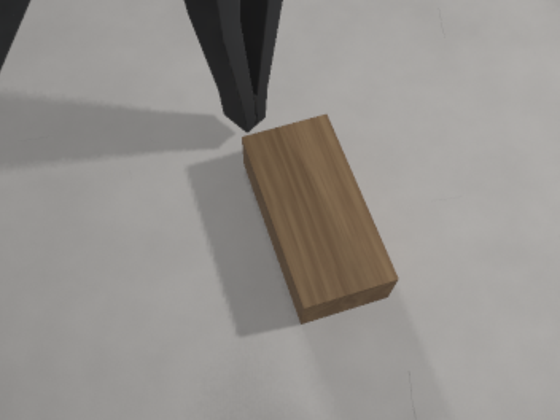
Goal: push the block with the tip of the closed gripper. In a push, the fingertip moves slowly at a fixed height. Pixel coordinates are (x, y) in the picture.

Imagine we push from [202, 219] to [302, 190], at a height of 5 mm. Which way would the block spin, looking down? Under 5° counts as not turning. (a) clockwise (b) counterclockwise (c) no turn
a
